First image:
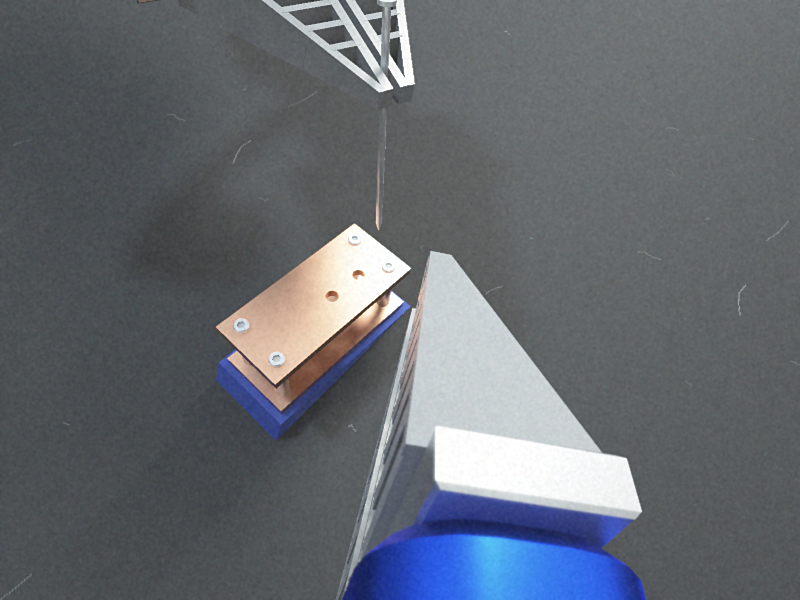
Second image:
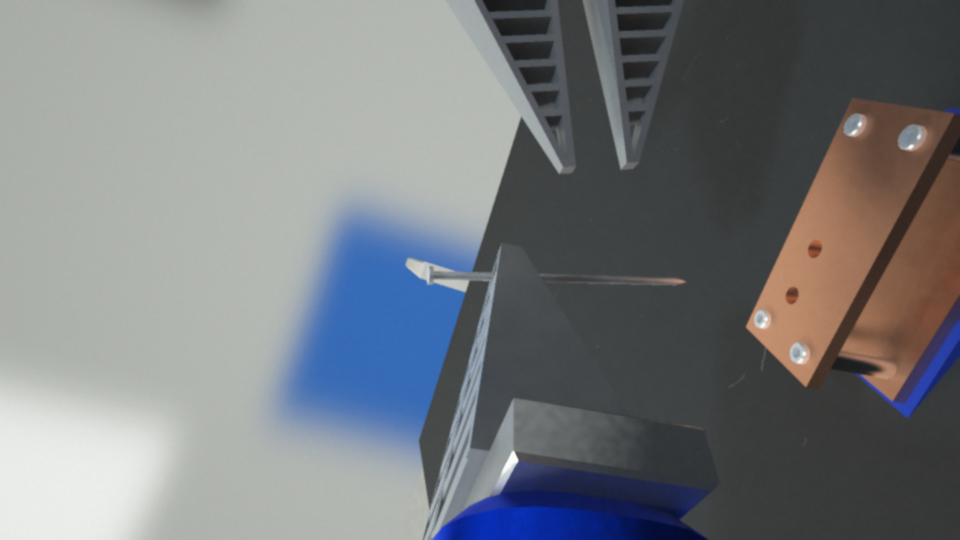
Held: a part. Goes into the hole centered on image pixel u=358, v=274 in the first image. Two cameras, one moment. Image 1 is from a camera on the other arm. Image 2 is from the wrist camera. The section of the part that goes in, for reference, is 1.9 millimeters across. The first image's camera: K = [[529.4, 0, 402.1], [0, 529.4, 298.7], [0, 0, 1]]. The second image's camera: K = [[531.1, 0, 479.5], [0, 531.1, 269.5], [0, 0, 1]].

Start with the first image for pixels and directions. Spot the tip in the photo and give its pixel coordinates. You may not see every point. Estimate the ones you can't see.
(378, 229)
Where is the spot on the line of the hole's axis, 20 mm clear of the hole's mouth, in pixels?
(361, 237)
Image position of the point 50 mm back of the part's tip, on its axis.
(384, 63)
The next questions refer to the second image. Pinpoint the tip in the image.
(685, 281)
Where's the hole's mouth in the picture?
(792, 295)
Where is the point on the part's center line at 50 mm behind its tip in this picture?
(489, 276)
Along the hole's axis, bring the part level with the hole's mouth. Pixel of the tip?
(777, 298)
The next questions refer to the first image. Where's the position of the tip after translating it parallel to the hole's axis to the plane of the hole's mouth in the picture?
(372, 276)
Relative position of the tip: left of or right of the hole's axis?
right
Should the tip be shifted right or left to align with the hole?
left
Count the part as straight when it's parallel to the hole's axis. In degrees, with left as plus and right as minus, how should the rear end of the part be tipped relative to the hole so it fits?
-3°
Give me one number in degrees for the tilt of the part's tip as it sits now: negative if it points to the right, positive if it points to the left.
-3°
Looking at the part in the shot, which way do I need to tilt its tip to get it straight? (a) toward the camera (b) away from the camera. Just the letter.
b
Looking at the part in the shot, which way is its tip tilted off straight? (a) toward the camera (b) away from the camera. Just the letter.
a
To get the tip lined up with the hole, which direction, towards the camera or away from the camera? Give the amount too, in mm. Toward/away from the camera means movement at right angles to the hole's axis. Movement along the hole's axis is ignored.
0 mm
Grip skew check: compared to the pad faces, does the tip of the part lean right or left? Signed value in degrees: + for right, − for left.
-2
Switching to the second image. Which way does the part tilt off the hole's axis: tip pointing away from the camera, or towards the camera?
away
